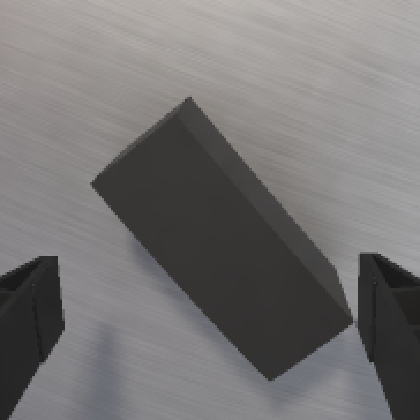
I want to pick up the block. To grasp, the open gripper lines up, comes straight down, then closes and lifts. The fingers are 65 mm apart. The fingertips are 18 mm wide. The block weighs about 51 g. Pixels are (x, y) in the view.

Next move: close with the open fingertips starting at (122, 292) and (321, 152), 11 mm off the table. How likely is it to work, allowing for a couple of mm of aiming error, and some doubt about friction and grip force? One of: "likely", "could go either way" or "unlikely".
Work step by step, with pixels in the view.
Way in: clear.
The fingers overlap it by 24 mm from their tips.
Width at the pads: 25 mm
Once gripped, the pads press on it head-on.
Weight: about 51 g
Center of mass: (227, 233), 1 mm horizontally from the middle of where it's gripped
The pads can hold that.
Answer: likely
